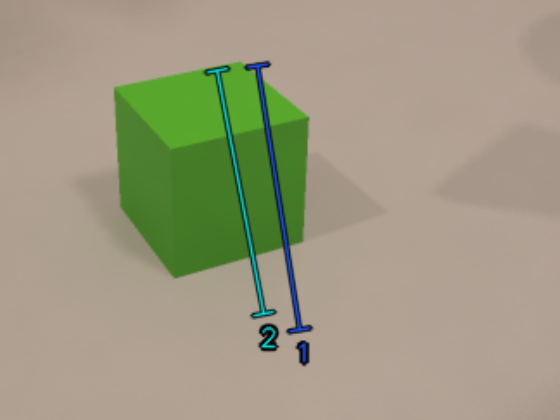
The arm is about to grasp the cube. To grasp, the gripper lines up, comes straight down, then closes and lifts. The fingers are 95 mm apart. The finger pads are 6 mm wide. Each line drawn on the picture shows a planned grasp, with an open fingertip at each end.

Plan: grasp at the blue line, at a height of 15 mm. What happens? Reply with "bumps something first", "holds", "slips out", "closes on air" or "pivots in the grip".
holds
